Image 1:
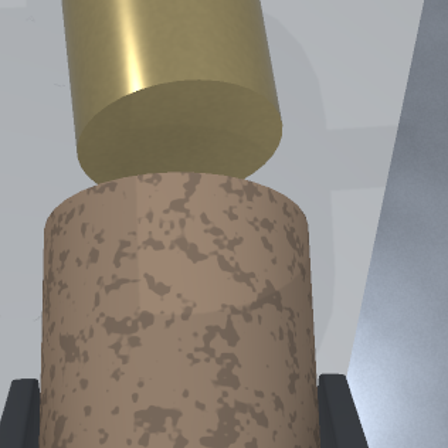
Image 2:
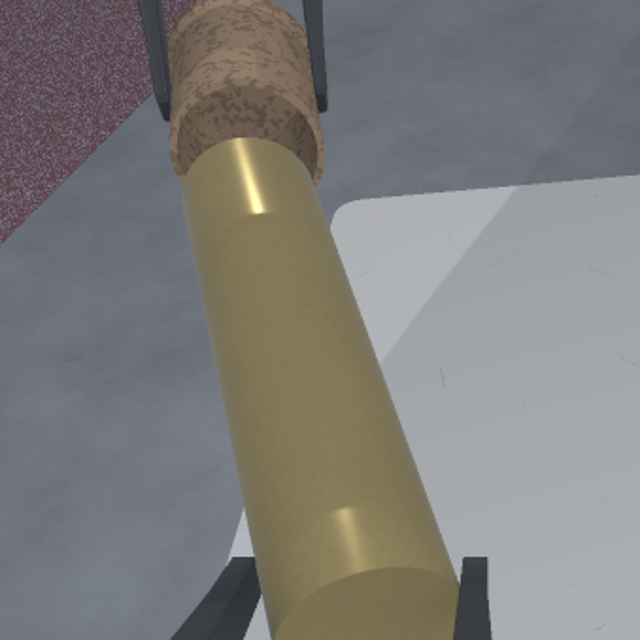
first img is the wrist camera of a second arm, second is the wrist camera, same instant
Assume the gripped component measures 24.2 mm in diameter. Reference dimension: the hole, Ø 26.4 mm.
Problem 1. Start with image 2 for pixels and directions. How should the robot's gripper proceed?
Tilt the gripped component's back end 6° to the left and 2° nearer to the camera, pivoting on its tip. Shift the gripped component 2.6 mm nearer to the camera. Then push it straight in.
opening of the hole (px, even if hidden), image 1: [176, 237]
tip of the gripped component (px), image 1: [180, 146]
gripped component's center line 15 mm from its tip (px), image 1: [165, 39]
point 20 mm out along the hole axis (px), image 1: [173, 79]
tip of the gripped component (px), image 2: [249, 198]
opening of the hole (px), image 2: [248, 153]
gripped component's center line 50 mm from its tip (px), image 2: [297, 366]
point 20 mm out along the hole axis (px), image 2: [252, 204]
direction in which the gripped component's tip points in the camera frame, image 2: [-0.32, -0.71, 0.63]
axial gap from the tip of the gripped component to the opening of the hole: 12.8 mm
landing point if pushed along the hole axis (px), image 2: [247, 166]
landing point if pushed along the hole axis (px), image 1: [181, 246]
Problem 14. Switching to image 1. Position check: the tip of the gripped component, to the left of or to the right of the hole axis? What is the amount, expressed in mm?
right, 0.6 mm
